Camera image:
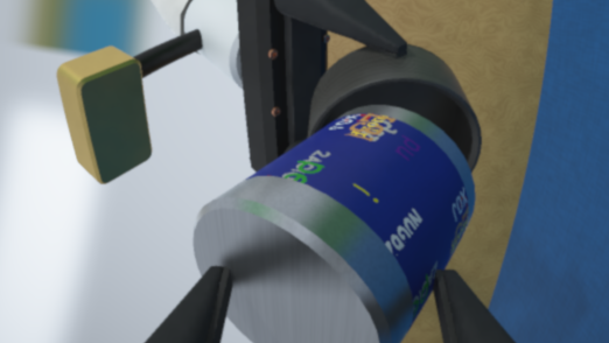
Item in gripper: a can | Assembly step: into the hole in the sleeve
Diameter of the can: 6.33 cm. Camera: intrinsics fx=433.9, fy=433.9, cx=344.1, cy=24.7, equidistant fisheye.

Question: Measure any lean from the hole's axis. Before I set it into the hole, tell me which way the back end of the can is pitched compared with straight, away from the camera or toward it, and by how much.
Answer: Toward the camera by 14°
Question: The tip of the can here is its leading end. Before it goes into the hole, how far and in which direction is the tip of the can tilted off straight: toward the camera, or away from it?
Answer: 14° away from the camera
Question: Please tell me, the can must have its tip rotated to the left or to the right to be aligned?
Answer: To the left.
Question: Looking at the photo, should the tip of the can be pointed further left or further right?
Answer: It should be pointed further left.
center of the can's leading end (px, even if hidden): (393,182)
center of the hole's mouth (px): (395,156)
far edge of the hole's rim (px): (404,210)
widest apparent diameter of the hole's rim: 160 px
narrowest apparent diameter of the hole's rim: 124 px
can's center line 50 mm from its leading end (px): (317,263)
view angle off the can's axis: 40°
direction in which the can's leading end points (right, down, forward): [0.51, -0.18, 0.84]
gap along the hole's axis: 16.4 mm
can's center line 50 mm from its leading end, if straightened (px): (410,293)
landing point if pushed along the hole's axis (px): (389,156)
